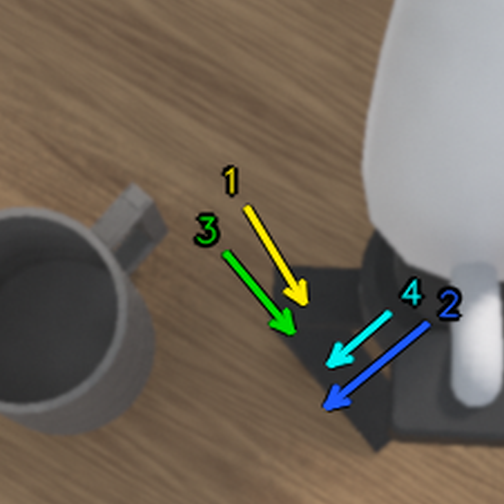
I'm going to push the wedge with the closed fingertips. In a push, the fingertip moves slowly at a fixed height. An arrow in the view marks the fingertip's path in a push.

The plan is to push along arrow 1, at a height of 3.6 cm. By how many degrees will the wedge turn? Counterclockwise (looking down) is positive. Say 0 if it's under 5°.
0

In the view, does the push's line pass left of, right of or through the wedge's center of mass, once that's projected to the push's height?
Through it

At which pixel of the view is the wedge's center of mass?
(329, 351)

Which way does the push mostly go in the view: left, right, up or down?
down

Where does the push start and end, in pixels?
From (247, 208) to (303, 302)
